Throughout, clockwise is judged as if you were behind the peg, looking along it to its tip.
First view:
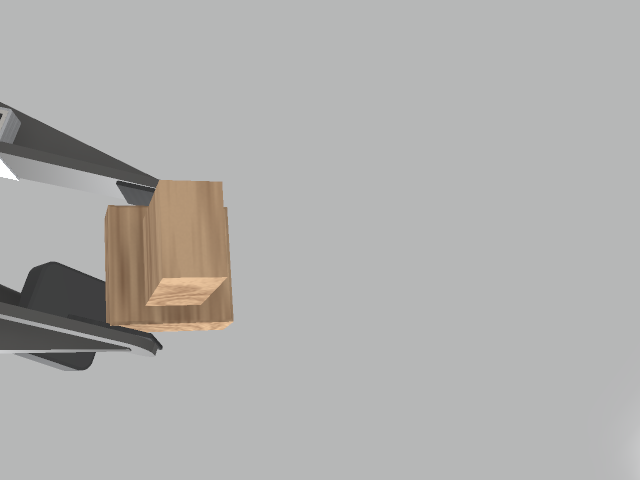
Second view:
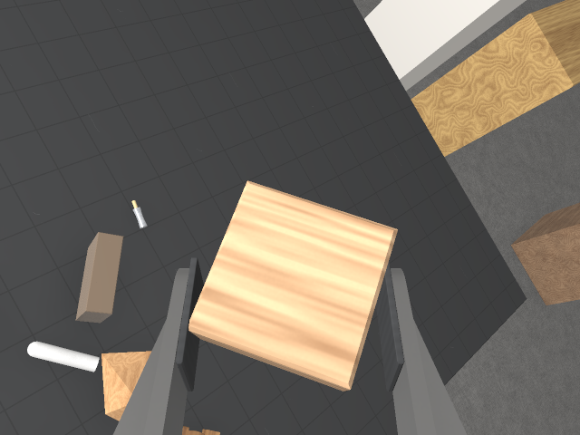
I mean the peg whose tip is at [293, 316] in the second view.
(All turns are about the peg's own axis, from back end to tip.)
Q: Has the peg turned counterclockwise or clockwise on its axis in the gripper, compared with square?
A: clockwise
